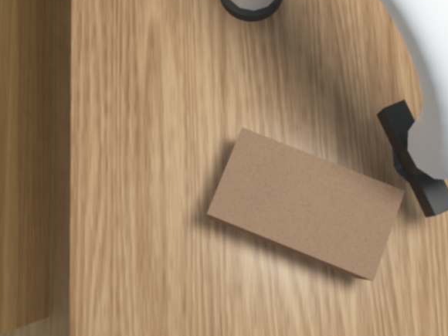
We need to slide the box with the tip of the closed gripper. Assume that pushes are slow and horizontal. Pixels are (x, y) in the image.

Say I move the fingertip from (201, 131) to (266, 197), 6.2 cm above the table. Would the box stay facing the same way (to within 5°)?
No.
